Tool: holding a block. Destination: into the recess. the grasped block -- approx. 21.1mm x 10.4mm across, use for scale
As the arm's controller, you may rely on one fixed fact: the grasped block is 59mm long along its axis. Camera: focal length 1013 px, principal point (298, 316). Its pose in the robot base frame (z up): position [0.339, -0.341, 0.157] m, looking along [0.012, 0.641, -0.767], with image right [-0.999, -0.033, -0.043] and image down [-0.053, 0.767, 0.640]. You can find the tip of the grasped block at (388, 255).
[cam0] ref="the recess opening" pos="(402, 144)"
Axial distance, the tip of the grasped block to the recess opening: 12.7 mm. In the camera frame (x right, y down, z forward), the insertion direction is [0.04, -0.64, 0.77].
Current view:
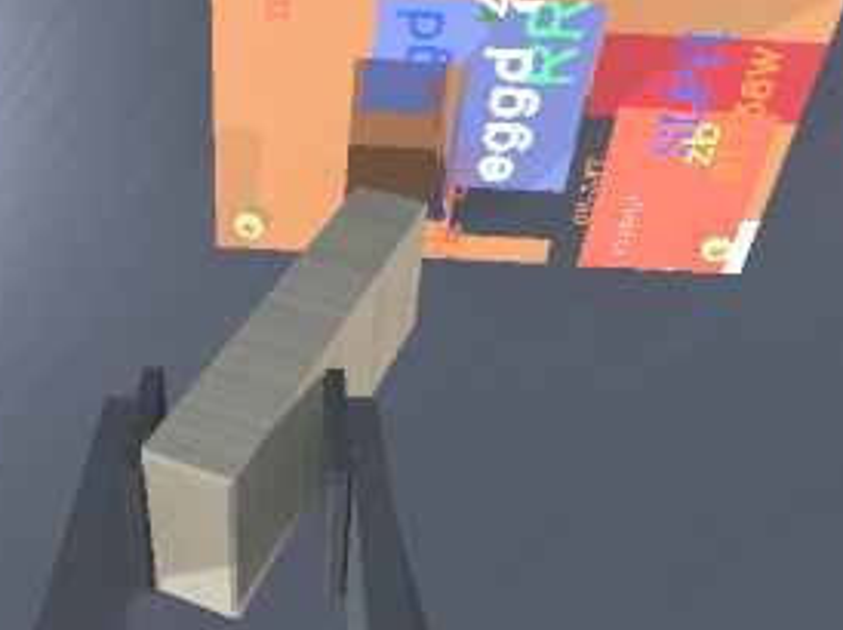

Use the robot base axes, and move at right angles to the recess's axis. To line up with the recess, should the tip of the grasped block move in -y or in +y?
-y

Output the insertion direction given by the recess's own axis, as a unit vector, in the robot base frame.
[0.00, 0.00, -1.00]

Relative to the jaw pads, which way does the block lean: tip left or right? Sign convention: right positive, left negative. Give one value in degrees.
+25

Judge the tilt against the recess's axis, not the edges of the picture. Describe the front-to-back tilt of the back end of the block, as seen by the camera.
Leaning toward the camera

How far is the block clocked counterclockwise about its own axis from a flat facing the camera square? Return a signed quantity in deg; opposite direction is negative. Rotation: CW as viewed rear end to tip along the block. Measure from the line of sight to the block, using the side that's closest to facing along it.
+25

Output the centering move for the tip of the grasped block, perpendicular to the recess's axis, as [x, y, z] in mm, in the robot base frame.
[-1.4, -11.2, 0.0]

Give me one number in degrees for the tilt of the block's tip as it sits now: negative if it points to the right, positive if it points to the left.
-21°

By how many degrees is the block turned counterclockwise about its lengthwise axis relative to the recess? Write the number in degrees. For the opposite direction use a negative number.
+1

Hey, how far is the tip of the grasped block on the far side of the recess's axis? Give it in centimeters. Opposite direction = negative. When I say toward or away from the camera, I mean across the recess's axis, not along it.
+1.09

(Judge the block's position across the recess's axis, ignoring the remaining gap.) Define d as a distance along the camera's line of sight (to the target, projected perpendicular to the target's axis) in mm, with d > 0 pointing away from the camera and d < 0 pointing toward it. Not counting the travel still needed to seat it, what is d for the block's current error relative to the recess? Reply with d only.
10.9

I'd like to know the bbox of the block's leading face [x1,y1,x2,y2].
[355, 188, 425, 318]

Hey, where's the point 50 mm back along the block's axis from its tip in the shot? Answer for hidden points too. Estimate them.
(231, 480)

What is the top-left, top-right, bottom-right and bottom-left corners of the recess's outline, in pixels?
(355, 57), (469, 63), (445, 221), (343, 215)

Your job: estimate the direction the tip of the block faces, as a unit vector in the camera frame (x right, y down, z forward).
[0.41, -0.54, 0.73]

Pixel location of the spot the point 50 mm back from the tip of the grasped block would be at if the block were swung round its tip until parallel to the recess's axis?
(400, 529)

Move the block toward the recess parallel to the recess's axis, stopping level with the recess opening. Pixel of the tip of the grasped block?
(386, 206)
